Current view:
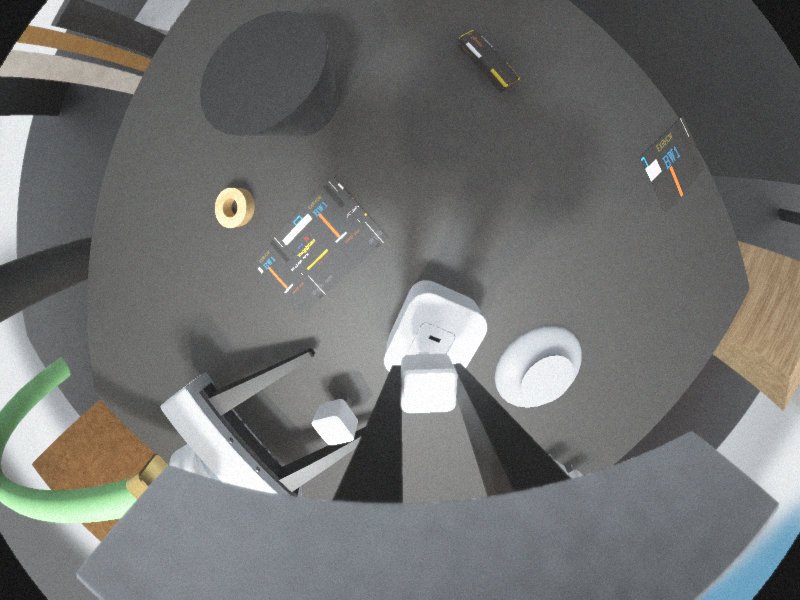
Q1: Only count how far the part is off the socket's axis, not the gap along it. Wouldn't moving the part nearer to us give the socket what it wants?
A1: Yes
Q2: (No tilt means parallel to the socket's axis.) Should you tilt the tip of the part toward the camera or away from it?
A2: toward
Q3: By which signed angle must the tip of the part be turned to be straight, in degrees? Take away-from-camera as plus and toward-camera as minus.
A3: -8°
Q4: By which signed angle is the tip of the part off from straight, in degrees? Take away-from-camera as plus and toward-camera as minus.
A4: +8°
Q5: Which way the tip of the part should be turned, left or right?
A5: It should be turned to the right.
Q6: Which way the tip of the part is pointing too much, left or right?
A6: It points too much to the left.
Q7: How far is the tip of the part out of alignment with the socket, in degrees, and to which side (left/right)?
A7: 4 degrees, left
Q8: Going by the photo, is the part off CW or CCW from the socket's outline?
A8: It's off 24° CCW.
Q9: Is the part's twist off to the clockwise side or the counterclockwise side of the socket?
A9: counterclockwise
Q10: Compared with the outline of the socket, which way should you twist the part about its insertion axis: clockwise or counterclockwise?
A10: Twist it clockwise.
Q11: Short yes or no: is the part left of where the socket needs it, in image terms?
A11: Yes
